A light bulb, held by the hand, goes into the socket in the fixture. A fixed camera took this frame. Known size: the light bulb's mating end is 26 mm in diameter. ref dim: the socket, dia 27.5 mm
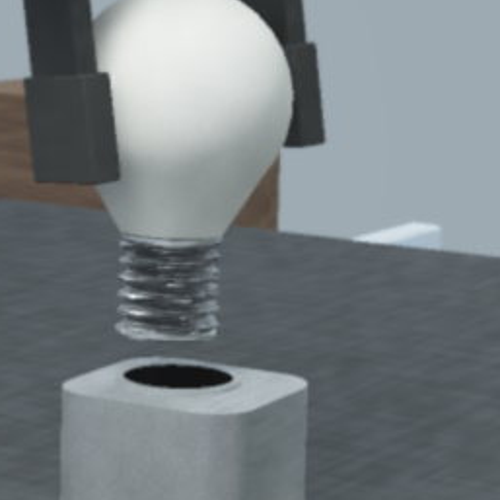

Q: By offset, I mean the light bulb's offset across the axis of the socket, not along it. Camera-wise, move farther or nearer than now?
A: Nearer
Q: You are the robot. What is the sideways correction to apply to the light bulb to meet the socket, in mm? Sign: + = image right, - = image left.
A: +3.2 mm
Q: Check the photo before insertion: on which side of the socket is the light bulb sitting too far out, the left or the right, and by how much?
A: The left, 3.2 mm
